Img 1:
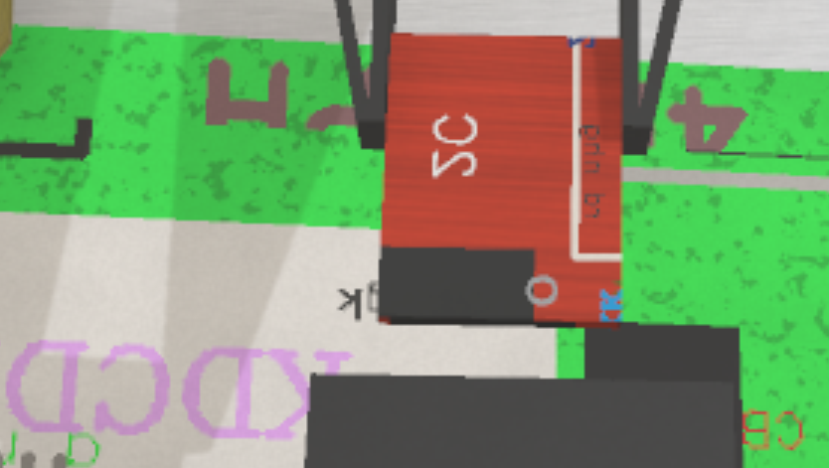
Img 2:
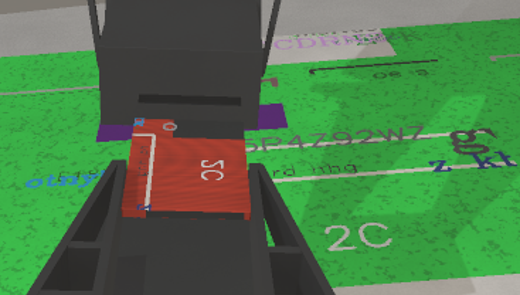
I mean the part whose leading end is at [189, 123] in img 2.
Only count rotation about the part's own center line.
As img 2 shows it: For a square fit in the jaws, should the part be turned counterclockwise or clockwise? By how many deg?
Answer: 0°
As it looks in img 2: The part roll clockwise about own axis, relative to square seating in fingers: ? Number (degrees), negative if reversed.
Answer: 0
